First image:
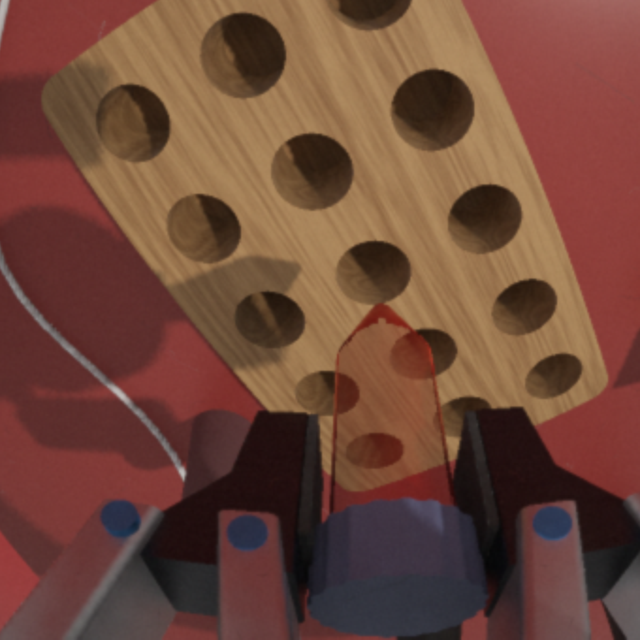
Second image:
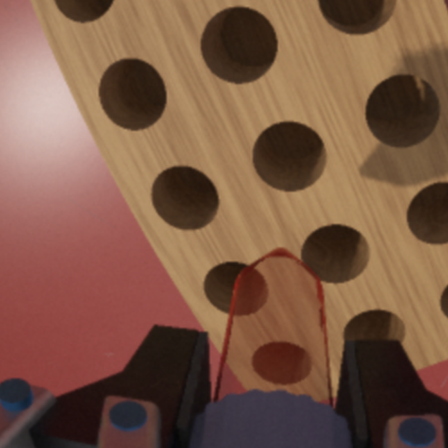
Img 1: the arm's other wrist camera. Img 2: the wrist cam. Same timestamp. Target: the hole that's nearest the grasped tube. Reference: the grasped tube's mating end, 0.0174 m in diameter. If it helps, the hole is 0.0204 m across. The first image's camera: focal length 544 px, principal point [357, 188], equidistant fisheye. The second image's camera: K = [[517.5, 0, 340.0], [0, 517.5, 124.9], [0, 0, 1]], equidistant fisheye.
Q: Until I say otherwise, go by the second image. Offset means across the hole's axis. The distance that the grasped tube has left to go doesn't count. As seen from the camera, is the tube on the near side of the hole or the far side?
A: far

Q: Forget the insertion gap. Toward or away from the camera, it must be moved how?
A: Toward the camera

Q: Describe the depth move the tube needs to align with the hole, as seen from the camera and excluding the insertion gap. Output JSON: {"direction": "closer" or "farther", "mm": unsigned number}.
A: {"direction": "closer", "mm": 11}

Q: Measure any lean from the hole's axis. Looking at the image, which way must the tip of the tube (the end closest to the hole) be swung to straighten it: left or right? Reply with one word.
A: right
